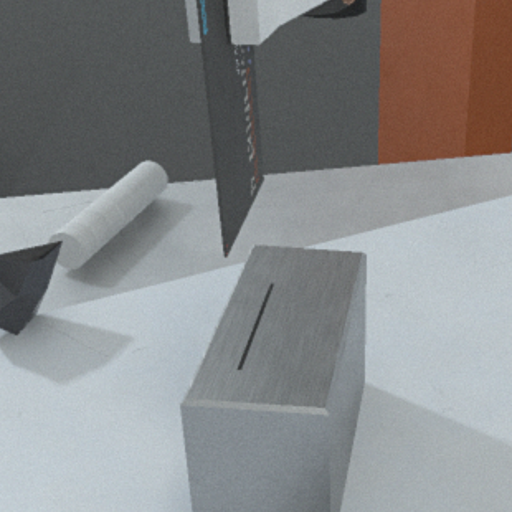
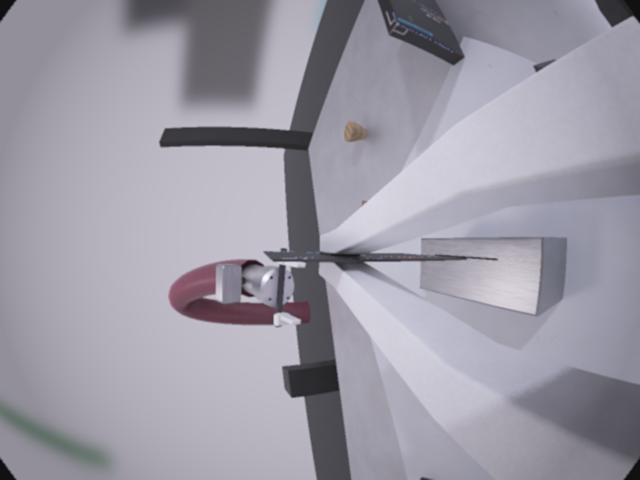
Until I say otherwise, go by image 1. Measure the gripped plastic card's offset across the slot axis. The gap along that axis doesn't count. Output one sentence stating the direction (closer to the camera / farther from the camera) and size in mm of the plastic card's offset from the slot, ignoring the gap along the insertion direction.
The plastic card is 2.7 mm farther from the camera.
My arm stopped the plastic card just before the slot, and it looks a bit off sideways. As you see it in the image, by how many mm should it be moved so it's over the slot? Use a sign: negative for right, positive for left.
-1.4 mm
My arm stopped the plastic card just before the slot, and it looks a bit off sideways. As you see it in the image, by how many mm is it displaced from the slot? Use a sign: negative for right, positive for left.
+1.4 mm
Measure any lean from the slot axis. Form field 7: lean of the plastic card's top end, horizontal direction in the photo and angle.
Left, 2°
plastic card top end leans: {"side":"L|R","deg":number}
{"side":"L","deg":2}
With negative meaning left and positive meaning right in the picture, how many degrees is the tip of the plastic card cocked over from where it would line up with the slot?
2°
